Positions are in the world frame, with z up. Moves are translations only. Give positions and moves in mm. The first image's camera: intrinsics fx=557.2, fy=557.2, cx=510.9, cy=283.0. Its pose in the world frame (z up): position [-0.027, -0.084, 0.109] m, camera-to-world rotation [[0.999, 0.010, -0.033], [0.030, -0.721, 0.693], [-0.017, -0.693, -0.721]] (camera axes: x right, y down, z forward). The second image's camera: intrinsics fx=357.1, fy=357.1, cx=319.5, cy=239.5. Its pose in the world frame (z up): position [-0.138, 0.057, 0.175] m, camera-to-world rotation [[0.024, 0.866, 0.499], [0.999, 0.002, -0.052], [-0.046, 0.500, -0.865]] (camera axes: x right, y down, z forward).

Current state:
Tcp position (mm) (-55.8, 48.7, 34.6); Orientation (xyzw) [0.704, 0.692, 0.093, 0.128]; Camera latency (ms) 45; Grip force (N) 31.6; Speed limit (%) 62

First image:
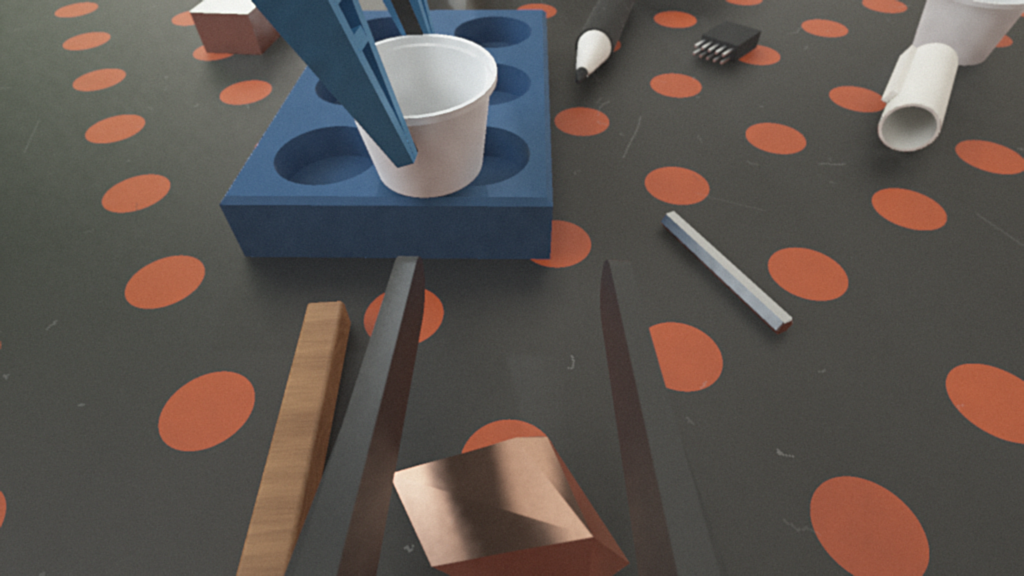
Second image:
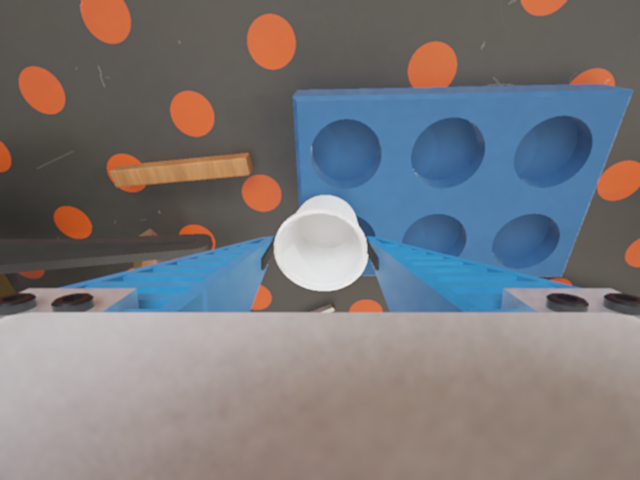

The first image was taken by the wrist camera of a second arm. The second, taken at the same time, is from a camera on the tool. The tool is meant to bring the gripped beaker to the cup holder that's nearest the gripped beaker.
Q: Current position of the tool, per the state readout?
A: (-55.8, 48.7, 34.6)

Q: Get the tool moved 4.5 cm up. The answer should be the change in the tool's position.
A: (0.0, 0.0, 45.0)

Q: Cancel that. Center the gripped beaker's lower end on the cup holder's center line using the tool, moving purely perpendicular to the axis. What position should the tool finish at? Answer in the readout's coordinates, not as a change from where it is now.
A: (-43.2, 58.0, 34.6)

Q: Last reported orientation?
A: [0.704, 0.692, 0.093, 0.128]
